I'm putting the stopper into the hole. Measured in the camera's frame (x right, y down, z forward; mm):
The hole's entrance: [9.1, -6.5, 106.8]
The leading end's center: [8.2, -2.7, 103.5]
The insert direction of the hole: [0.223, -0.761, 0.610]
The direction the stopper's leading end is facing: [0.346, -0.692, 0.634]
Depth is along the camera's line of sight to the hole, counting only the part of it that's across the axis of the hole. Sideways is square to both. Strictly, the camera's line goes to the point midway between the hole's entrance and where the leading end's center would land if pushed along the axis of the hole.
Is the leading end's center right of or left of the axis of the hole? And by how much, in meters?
right, 0.0002 m
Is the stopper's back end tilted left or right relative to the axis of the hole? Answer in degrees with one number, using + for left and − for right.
8
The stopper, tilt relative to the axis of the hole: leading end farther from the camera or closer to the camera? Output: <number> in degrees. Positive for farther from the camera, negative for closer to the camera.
3
